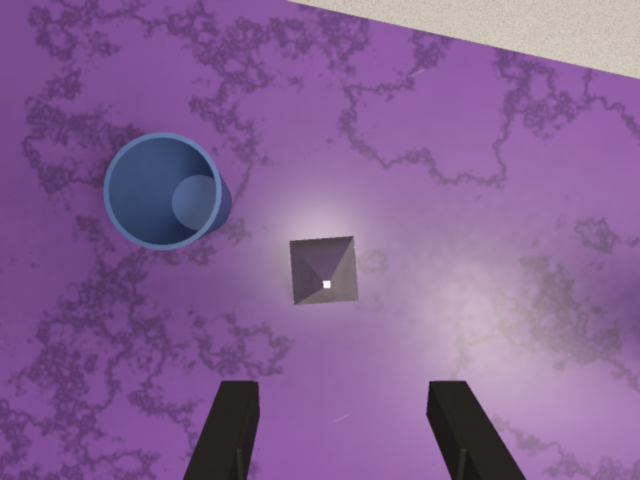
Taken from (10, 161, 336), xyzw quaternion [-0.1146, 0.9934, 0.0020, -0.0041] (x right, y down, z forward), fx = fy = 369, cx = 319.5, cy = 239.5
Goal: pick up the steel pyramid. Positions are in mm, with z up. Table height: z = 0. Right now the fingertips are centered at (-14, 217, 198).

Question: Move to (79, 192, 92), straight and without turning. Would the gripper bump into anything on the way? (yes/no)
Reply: no

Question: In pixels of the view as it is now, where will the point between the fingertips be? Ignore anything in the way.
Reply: (204, 259)

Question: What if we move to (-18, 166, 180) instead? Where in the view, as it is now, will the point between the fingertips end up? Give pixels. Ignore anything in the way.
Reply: (379, 264)
